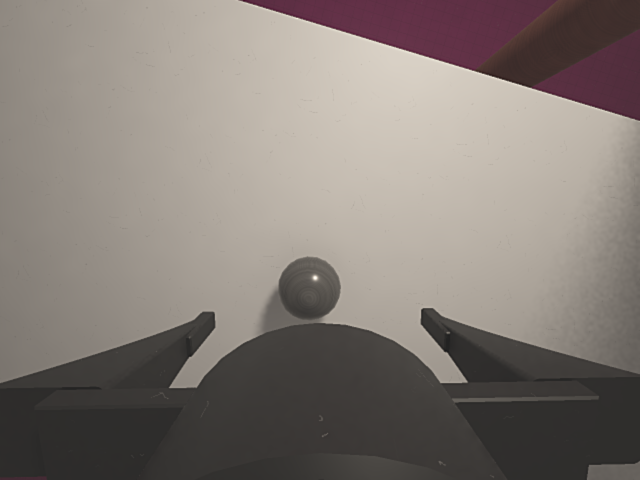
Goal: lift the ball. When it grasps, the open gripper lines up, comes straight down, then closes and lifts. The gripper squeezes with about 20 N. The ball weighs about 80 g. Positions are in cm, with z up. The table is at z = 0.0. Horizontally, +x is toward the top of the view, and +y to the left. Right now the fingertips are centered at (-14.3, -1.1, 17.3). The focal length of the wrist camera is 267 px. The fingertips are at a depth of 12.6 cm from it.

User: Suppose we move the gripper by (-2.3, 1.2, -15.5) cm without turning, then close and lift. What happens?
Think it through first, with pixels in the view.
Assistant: Open fingertips: (260, 276) and (352, 275)
Their height above the table: 1.9 cm
Way in: clear.
The fingers overlap it by 4.4 cm from their tips.
Width at the pads: 6.1 cm
Once gripped, the pads press on it about 10° from head-on.
Weight: about 80 g
Center of mass: (309, 287), 0.9 cm horizontally from the middle of where it's gripped
The pads can hold that.
Answer: It's held firmly, and lifts cleanly.
